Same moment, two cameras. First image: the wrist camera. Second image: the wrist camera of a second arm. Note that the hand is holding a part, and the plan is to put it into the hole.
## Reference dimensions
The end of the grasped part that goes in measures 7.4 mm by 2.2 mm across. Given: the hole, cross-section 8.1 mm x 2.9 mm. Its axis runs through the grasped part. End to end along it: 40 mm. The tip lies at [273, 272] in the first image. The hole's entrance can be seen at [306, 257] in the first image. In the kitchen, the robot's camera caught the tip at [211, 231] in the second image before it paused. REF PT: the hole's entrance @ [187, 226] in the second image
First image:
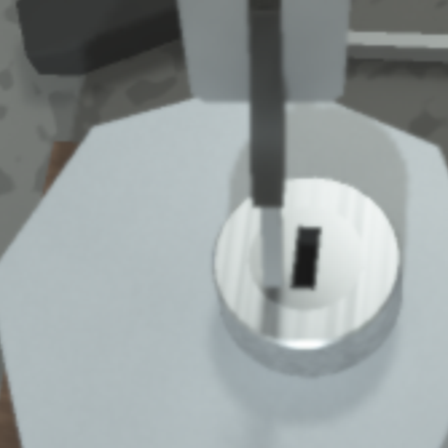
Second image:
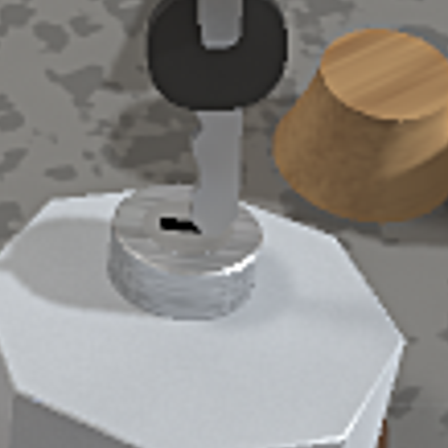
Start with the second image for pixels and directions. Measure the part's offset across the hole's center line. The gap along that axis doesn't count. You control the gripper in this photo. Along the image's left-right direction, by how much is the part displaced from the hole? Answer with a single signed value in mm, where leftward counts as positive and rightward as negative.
-3 mm
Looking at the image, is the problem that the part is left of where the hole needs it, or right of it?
It's right of it.
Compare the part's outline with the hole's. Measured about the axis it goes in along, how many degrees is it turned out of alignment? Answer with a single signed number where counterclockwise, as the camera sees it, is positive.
+5.9 degrees
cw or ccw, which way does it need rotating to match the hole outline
cw
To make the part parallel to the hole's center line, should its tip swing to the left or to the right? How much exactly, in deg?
6.7° left
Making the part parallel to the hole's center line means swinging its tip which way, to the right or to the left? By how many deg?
6.7° left
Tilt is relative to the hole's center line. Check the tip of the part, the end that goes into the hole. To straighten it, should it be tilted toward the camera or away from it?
Away from it
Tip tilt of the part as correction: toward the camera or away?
As correction, the tip should be tilted 2.1° away from the camera.
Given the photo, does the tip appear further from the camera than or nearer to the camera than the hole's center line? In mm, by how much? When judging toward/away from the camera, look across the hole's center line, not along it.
3 mm nearer
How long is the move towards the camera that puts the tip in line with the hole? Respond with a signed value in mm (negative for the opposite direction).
-3
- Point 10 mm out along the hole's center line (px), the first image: [301, 217]
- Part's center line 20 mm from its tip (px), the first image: [270, 169]
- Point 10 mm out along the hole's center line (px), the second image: [196, 171]
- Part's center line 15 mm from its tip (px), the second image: [213, 143]
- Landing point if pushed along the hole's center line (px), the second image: [209, 243]
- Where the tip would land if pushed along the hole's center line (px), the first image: [274, 281]
